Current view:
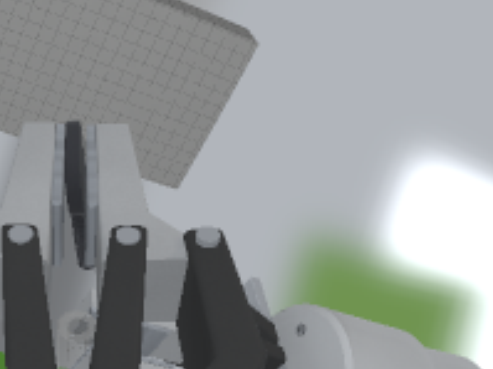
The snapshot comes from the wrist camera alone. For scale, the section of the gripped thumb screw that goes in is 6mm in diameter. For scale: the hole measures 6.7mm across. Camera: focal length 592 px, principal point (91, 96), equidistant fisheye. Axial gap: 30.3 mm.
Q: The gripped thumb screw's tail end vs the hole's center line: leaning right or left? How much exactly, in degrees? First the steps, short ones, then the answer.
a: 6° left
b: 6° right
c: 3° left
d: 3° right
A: Tip at (88, 262)
30 mm back along its center line: (78, 188)
If it were straight, that would be at (90, 181)
The difference has a component of 12.4 px left
At about 3.86 px/mm, that's 12.4 / 3.86 = 3.2 mm
Its tail end leans asin(3.2 / 30) = 6° that way, so its tip points right
Answer: a
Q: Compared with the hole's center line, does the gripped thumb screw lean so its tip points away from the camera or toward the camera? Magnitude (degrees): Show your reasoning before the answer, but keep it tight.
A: If it were straight, the gripped thumb screw would be seen about 45° from end-on
It's seen about 40° from end-on
Its tail end leans 45 - 40 = 5° toward the camera, so its tip points away from the camera
Answer: away, 5°
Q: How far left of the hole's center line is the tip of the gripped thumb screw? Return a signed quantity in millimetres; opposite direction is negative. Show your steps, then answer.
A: Tip at (88, 262), hole at (77, 325)
Gap along the axis ≈ 30.3 mm
Pushed straight in, it lands at (85, 326)
Its miss has a component of 8.5 px right
Scale that way ≈ 3.07 px/mm
Offset = 8.5 / 3.07 = 2.8 mm
Answer: -2.8
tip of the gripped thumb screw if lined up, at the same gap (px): (78, 261)
